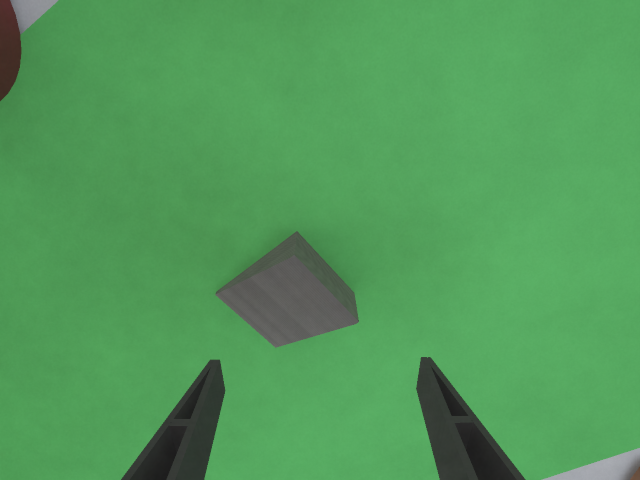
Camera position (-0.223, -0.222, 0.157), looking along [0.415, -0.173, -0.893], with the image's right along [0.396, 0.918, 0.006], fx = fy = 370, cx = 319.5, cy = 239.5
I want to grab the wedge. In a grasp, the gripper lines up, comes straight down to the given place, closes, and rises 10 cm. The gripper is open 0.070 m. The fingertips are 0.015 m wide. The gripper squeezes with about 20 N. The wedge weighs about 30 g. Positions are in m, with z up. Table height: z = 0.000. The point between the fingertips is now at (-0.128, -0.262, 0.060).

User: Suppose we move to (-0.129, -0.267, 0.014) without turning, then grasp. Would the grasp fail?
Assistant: Yes

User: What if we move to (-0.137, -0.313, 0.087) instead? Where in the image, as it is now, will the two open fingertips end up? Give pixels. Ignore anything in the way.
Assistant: (43, 474) and (271, 472)

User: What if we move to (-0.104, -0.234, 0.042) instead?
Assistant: (321, 360) and (489, 359)
